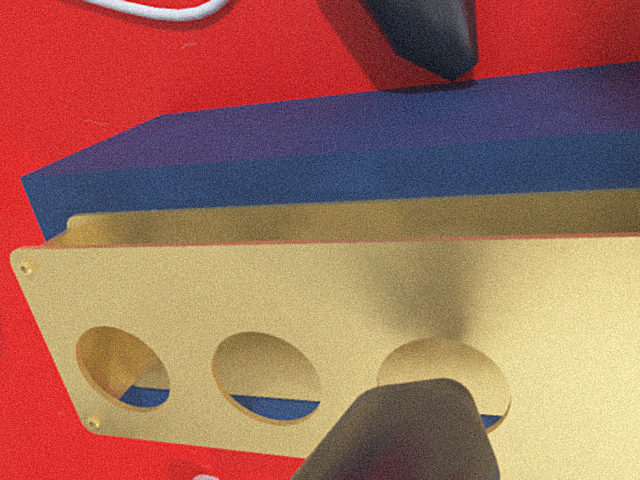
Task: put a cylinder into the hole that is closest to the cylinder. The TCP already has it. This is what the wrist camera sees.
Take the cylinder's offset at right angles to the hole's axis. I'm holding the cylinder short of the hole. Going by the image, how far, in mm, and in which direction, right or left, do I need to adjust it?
2 mm, left
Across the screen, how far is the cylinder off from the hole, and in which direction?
2 mm to the right
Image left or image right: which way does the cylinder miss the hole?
Image right
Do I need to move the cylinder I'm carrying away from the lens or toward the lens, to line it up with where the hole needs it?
I need to move it away from the lens.
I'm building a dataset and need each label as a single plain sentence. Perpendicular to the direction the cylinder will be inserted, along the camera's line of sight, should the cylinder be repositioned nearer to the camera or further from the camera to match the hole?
It should be repositioned further from the camera.
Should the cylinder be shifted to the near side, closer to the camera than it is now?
No
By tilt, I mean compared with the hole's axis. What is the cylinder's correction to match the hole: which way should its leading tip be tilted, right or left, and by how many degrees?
Left, 15 degrees
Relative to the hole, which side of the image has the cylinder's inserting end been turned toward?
Right
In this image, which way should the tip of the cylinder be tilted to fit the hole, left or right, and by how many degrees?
Left, 15 degrees
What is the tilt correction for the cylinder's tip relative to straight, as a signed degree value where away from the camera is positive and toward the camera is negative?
-3°
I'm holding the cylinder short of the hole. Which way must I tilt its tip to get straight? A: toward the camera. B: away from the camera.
A
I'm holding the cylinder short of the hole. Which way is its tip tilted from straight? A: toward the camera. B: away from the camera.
B
